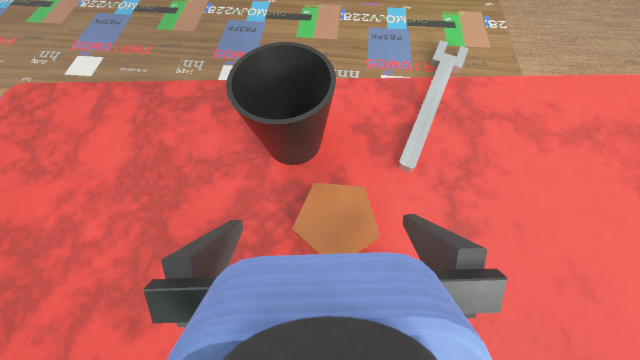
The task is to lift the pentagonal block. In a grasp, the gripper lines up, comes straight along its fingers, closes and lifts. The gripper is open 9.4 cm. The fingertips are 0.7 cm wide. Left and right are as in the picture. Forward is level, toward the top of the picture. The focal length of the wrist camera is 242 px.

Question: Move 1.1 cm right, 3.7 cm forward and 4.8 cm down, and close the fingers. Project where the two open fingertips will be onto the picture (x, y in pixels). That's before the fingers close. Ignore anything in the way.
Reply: [280, 194] and [393, 190]

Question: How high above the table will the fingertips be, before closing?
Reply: 0.9 cm

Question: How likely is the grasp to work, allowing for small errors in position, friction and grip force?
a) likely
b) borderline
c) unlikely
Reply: b

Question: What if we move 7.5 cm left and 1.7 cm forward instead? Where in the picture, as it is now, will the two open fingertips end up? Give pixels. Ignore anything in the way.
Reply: [126, 198] and [277, 193]

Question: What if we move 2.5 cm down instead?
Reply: [253, 233] and [392, 229]
